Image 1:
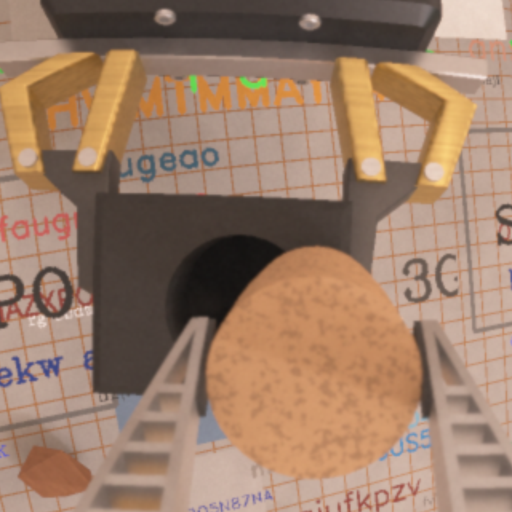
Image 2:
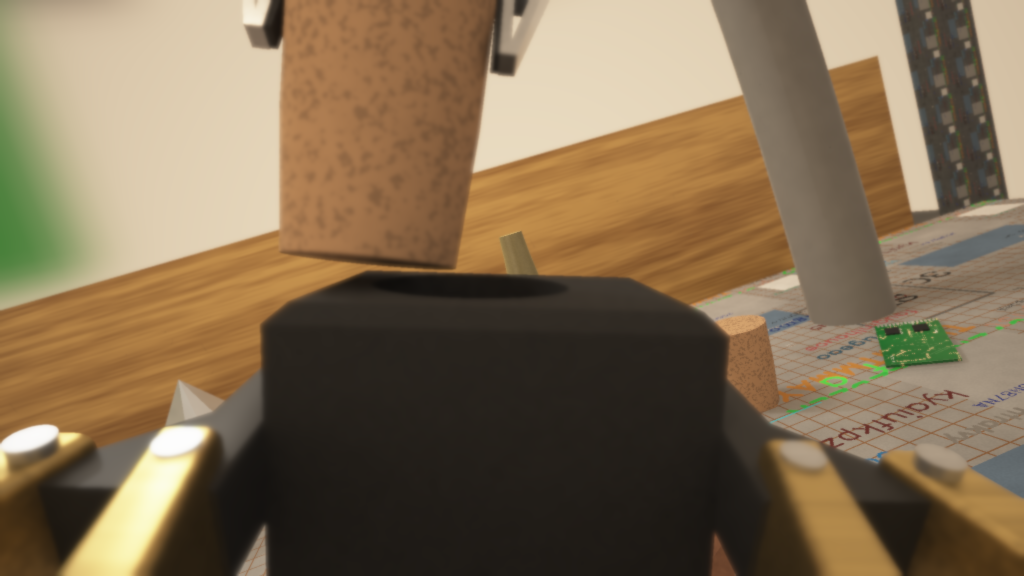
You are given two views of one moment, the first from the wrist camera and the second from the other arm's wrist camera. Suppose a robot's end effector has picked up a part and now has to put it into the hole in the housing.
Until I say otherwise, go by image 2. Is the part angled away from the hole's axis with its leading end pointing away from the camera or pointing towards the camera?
Towards
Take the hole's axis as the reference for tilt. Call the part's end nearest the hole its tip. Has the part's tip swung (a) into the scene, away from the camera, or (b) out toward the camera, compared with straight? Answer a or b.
b
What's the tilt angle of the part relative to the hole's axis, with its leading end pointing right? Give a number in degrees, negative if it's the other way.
-4
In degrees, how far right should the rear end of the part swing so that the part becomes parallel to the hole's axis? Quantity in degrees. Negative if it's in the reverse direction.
-4
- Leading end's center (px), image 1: [314, 310]
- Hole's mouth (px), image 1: [238, 308]
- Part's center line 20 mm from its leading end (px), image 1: [314, 337]
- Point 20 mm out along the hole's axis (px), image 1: [233, 318]
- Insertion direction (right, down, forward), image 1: [-0.08, -0.18, 0.98]
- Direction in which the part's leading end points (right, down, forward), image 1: [-0.02, -0.32, 0.95]
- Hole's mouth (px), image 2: [471, 284]
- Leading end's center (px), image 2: [370, 260]
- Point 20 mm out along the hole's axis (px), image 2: [474, 159]
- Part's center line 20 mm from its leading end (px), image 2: [382, 138]
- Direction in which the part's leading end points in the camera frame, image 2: [-0.08, 1.00, -0.04]
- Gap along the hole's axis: 3 mm
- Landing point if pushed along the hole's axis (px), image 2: [370, 282]
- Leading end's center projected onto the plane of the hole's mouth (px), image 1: [313, 308]
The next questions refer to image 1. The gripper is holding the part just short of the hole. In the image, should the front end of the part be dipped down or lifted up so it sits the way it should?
down
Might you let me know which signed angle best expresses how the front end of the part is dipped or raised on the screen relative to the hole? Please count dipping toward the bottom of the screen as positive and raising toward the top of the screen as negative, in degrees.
-8°
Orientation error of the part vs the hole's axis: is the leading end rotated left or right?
Right
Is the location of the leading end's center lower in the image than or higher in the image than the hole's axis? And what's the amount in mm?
0 mm
